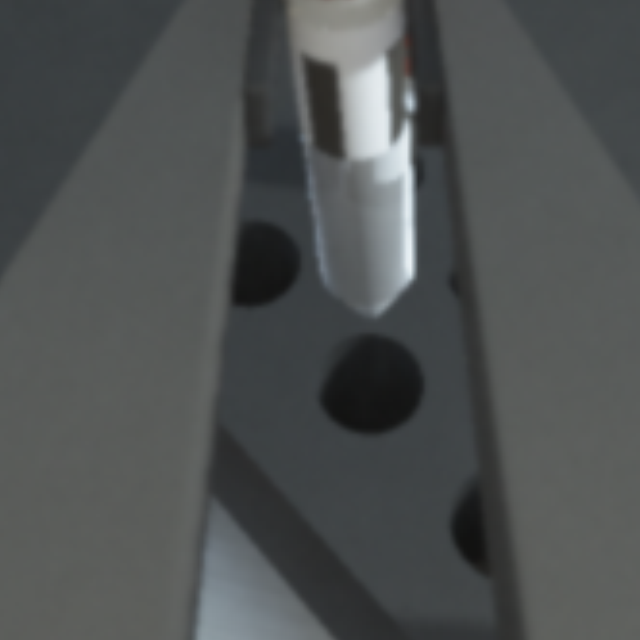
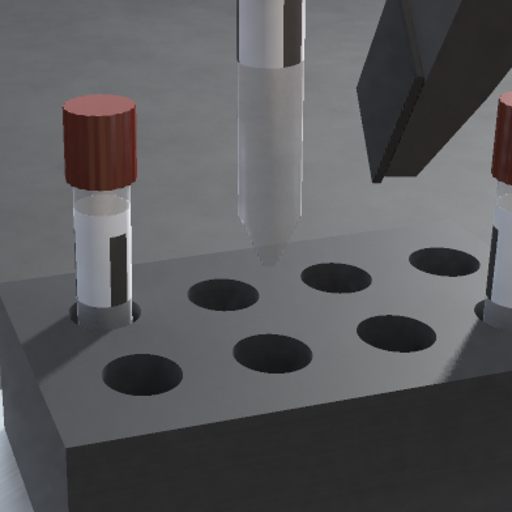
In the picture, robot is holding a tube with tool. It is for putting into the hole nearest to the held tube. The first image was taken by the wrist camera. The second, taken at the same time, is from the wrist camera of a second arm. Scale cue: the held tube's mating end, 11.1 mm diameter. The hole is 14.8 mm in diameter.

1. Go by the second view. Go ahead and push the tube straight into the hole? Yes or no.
No. Swing the tube's top 3° farther from the camera, pivoting on its leading end. Then guide it straight in.
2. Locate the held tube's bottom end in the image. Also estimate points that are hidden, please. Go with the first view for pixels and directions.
[370, 307]
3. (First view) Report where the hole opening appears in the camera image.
[369, 382]
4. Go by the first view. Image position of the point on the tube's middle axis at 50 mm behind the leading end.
[347, 43]
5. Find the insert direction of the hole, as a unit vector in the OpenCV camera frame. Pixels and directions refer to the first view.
[0.02, 0.69, 0.73]
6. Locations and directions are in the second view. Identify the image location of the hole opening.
[272, 353]
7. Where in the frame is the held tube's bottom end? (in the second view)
[269, 263]
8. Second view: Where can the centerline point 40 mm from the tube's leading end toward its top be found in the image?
[270, 50]
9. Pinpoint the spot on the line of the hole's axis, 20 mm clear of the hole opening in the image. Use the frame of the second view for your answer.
[275, 255]
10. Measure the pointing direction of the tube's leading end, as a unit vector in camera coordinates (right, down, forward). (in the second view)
[0.07, 0.91, 0.40]
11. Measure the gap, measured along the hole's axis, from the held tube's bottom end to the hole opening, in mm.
18.3 mm
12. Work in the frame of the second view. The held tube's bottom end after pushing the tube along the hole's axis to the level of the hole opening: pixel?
[266, 352]
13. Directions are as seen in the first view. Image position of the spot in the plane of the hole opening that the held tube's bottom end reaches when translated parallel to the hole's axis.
[368, 375]
